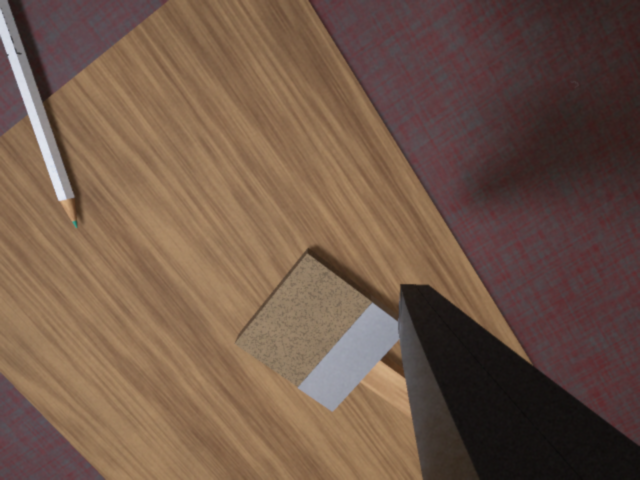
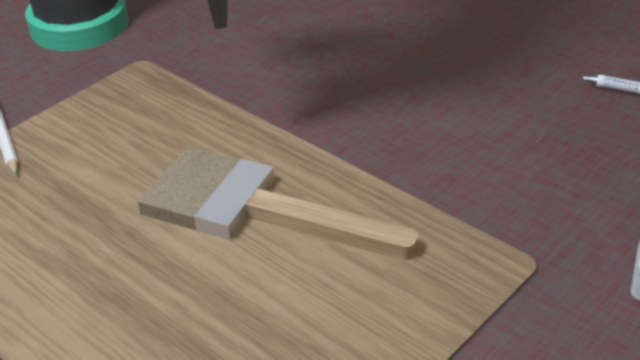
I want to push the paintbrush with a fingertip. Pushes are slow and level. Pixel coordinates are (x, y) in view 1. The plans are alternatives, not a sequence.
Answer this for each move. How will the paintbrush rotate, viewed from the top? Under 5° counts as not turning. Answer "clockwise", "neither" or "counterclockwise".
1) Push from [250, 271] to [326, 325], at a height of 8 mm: neither
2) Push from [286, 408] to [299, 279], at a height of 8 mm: clockwise
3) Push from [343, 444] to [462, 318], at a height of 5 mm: counterclockwise
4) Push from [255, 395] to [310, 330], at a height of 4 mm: clockwise
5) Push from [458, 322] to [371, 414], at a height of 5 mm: clockwise
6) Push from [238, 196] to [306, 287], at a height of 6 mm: neither
